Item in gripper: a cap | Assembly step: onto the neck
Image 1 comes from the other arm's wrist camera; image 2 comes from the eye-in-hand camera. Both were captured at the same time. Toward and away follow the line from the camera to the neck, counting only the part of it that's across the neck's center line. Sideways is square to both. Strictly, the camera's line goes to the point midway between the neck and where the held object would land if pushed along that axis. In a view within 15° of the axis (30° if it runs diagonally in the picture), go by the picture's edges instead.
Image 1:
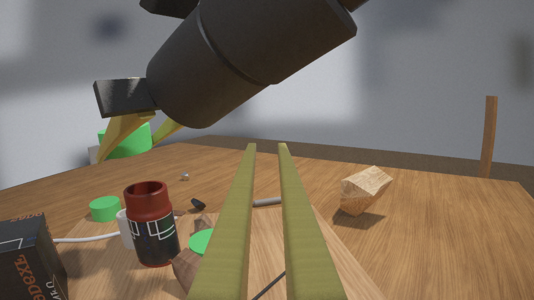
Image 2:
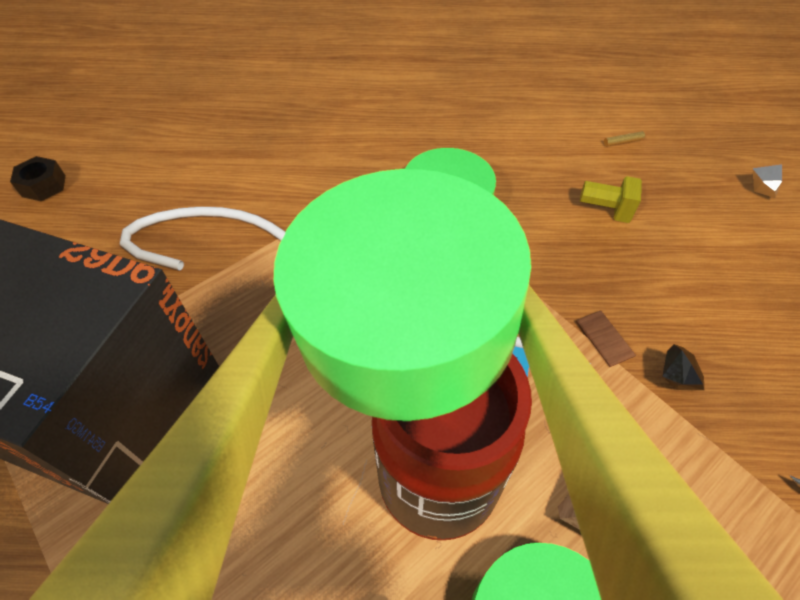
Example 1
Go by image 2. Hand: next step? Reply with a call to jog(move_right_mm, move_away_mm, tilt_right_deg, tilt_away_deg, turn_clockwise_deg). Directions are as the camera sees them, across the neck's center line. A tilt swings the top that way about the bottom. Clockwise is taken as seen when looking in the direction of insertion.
jog(14.9, 2.7, 3, 0, 0)
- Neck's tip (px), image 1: (144, 187)
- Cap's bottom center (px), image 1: (127, 150)
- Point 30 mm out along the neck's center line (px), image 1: (140, 161)
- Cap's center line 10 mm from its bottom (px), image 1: (125, 141)
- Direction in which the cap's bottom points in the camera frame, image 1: [0.06, 0.96, 0.27]
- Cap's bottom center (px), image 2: (407, 317)
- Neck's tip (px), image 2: (453, 390)
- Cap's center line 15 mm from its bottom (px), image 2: (403, 282)
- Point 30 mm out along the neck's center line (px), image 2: (460, 343)
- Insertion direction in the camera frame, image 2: [0.00, 0.58, 0.81]
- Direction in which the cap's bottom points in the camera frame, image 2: [0.06, 0.58, 0.81]
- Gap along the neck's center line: 45.7 mm
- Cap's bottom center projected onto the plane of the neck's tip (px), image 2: (406, 393)
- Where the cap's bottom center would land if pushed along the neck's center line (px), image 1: (134, 192)

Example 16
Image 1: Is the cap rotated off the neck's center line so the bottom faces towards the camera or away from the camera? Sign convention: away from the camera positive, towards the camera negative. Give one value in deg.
1
